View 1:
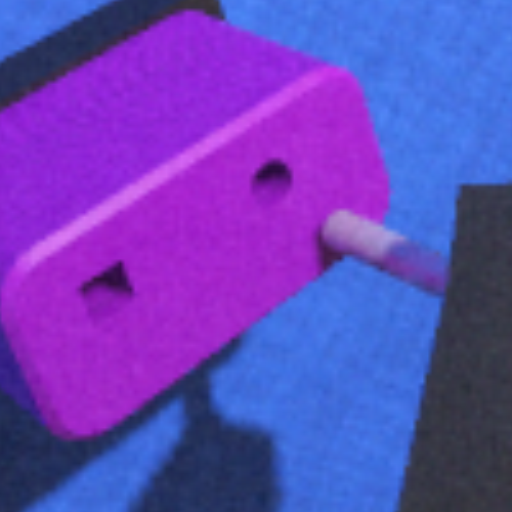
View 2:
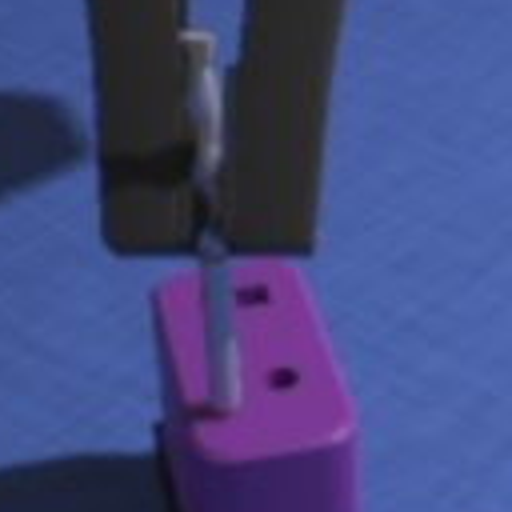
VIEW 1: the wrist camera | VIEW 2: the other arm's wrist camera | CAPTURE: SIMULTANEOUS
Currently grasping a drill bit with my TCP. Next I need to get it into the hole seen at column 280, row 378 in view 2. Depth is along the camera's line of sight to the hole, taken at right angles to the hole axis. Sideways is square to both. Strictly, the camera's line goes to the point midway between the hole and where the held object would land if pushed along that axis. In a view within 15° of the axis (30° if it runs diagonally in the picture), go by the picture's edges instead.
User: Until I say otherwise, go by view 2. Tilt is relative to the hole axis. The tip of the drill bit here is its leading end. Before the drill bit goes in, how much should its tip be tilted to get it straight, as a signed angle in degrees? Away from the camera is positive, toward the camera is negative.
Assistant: -2°
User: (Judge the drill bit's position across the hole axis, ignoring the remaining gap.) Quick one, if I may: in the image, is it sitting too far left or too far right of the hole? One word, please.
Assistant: left
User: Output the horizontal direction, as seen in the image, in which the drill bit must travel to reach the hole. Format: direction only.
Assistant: right
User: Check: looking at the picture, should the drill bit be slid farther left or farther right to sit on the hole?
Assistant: Farther right
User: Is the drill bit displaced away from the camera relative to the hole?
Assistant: No
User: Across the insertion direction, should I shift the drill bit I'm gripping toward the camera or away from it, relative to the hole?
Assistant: I should shift it away from the camera.
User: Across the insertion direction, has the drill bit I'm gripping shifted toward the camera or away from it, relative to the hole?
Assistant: It has shifted toward the camera.
